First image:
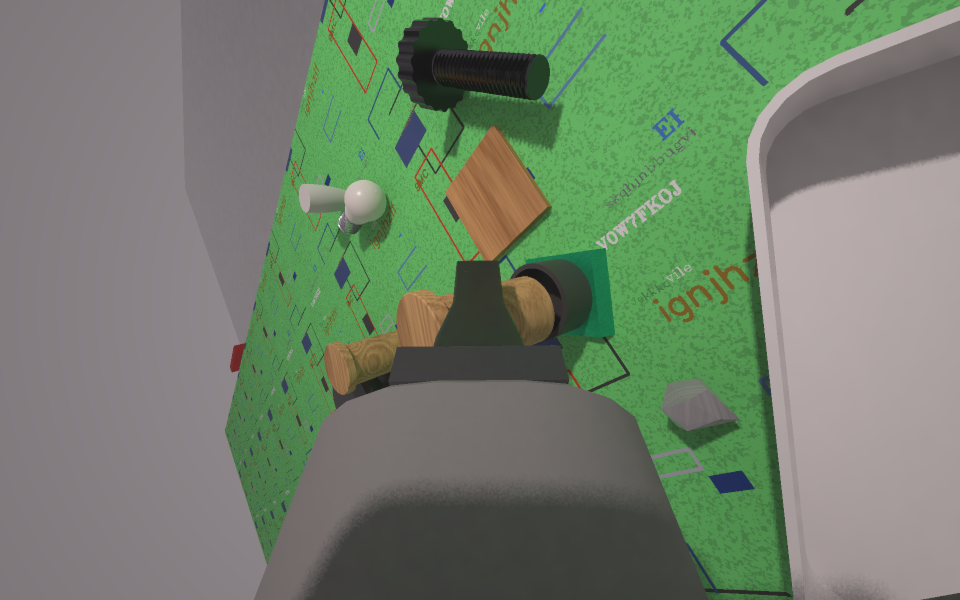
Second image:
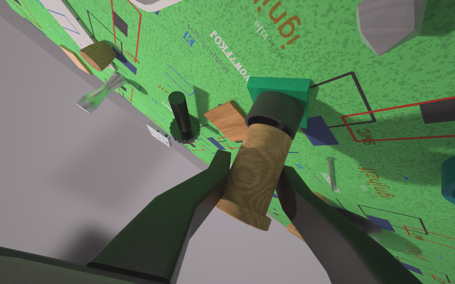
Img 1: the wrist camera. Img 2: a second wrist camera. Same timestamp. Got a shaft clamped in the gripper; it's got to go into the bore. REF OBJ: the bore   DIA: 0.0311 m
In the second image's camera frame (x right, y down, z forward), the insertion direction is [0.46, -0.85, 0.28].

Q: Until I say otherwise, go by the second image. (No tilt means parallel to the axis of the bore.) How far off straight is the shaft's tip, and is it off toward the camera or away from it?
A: 1.7°, toward the camera

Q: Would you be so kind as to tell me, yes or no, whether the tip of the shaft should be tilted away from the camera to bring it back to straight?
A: Yes

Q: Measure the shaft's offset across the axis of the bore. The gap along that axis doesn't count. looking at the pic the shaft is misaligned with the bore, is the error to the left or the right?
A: to the right

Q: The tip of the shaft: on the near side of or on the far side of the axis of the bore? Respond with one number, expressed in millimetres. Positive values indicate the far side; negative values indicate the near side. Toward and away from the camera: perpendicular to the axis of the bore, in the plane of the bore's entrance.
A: -0.7

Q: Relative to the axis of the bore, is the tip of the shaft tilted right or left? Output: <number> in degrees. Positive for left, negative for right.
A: +2.4

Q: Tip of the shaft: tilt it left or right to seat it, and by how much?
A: Right by 2.4°
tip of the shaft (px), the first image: (528, 309)
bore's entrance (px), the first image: (534, 302)
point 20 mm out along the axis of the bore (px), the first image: (501, 311)
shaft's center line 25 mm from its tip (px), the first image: (484, 323)
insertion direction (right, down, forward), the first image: [0.77, -0.18, 0.61]
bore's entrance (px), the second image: (268, 129)
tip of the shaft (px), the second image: (269, 135)
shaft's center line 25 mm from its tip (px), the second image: (255, 169)
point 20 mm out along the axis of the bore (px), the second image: (256, 154)
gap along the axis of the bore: 4.1 mm
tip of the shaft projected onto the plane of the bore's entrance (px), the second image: (271, 130)
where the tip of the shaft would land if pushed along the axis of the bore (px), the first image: (534, 307)
